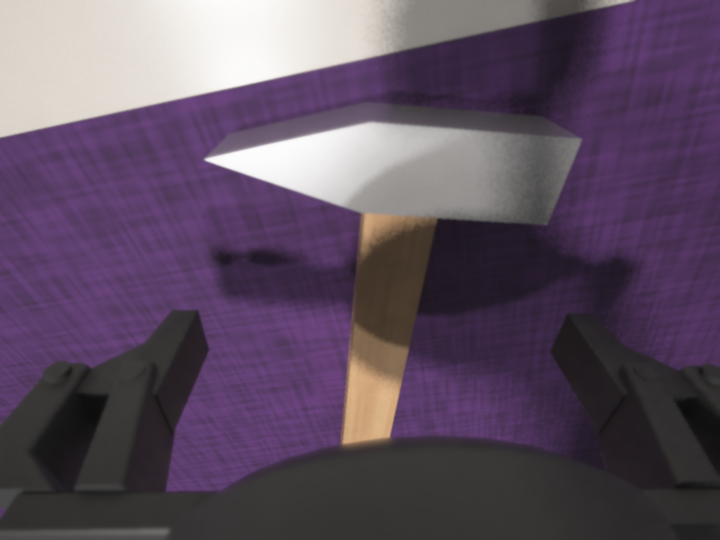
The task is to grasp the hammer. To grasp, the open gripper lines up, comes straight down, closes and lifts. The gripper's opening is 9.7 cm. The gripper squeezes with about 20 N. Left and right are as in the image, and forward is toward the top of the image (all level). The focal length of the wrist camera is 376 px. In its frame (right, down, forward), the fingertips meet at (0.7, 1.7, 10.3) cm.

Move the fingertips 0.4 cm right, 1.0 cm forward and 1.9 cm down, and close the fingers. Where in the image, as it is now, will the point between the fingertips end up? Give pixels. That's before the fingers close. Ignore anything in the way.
(393, 263)

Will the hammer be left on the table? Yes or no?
Yes

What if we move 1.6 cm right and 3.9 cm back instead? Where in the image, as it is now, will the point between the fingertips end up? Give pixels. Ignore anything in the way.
(426, 417)

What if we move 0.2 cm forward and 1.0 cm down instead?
(381, 303)

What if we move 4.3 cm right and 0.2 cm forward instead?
(542, 325)

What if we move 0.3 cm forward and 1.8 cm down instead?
(379, 282)

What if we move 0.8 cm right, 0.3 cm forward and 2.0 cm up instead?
(426, 383)

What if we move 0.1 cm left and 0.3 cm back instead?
(381, 339)

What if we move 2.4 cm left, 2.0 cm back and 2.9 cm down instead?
(309, 315)
